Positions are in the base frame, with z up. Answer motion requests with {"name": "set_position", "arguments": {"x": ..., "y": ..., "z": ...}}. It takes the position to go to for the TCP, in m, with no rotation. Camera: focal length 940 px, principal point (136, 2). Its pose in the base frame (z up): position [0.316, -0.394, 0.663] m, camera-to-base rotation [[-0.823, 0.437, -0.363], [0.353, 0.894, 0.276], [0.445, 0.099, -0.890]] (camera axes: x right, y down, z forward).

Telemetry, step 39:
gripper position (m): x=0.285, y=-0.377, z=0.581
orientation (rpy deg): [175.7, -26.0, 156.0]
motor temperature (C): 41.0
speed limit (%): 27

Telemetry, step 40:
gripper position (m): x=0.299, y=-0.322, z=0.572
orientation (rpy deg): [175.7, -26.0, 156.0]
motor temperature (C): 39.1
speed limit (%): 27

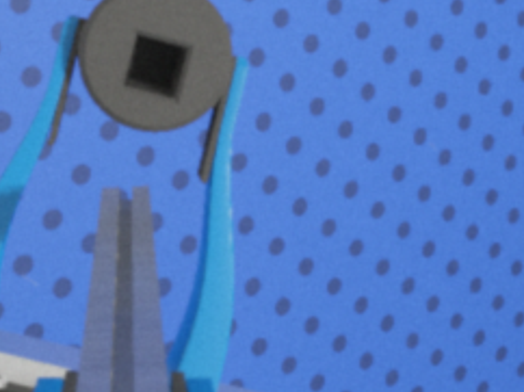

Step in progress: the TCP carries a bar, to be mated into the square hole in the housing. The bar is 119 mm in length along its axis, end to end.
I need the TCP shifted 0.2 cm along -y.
{"name": "set_position", "arguments": {"x": 0.299, "y": -0.324, "z": 0.572}}
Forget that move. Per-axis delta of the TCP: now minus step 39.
x=0.014, y=0.055, z=-0.009
